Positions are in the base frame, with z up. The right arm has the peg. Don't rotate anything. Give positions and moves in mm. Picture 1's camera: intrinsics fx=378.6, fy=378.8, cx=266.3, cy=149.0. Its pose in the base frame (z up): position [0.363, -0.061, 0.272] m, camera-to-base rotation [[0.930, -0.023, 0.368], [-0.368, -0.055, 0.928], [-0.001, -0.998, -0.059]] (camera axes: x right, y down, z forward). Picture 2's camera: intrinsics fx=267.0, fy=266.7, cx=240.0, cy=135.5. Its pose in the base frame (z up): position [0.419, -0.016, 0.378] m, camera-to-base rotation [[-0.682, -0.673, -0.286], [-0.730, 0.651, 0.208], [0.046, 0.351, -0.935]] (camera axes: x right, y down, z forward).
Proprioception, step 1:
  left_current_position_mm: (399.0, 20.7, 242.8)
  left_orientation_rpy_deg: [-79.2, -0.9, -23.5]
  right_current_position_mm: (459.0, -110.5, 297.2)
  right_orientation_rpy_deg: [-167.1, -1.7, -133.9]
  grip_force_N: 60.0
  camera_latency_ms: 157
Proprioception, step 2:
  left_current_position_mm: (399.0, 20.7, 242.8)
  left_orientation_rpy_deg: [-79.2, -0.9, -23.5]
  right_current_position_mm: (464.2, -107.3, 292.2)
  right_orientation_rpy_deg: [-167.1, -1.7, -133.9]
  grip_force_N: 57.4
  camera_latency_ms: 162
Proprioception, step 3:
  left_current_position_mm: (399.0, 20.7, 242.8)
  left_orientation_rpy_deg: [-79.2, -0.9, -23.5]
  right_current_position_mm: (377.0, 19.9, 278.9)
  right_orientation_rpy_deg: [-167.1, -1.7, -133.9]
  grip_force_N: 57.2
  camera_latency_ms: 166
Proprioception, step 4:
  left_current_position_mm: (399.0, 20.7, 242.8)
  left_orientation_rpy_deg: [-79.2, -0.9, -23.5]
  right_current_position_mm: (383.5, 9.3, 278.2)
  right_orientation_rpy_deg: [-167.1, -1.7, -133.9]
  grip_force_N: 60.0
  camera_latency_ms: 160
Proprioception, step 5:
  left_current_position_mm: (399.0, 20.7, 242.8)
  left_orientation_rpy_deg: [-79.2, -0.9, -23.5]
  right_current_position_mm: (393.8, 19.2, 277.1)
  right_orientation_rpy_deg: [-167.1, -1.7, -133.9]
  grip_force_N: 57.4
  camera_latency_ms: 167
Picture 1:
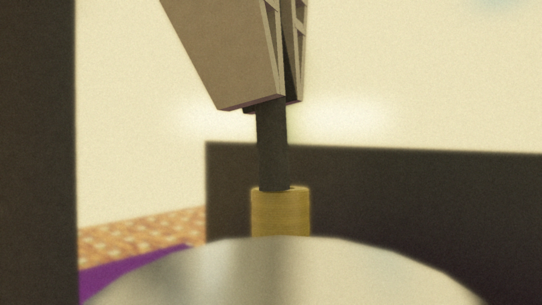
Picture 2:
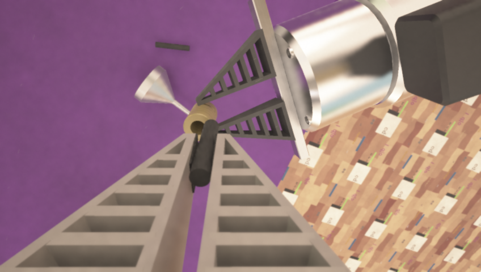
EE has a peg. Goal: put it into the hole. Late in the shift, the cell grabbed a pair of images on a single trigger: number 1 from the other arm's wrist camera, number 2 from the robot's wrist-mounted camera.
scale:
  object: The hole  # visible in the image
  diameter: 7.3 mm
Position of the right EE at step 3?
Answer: (377.0, 19.9, 278.9)
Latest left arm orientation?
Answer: [-79.2, -0.9, -23.5]
